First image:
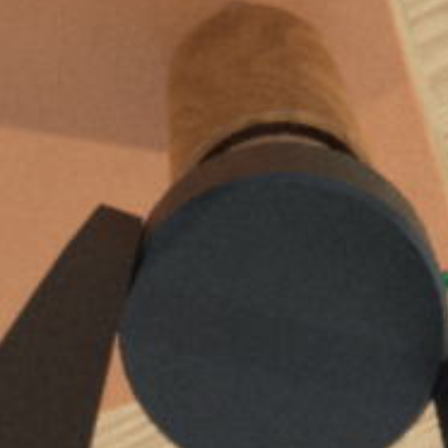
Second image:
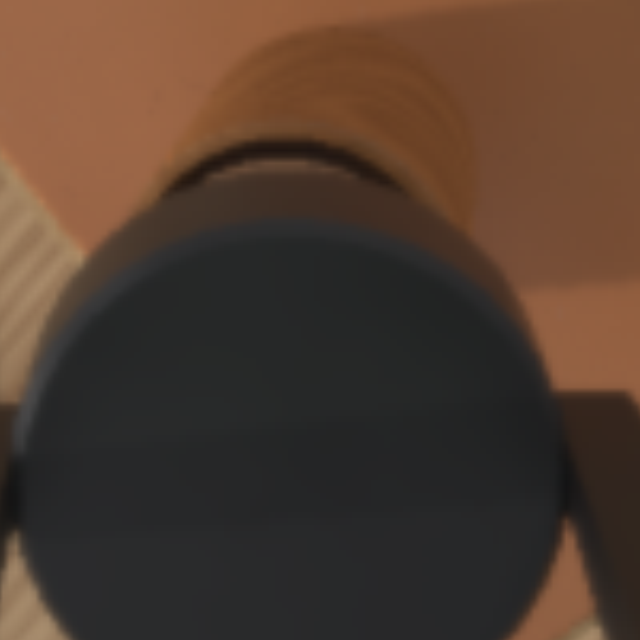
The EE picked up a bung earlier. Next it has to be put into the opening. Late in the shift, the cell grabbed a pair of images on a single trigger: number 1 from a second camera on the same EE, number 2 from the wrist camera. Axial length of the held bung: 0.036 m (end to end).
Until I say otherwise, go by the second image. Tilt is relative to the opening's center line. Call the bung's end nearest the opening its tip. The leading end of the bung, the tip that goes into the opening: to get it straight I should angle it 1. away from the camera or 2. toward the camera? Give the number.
1
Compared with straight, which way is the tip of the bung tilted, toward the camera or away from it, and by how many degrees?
Toward the camera, 1.7°
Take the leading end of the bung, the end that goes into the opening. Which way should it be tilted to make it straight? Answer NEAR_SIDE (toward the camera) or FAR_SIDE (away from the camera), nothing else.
FAR_SIDE
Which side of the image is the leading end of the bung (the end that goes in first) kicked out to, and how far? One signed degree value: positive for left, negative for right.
7.9°
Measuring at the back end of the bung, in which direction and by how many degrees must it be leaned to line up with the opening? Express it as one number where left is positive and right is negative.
+7.9°
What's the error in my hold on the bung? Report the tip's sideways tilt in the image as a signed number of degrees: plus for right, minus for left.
-7.9°
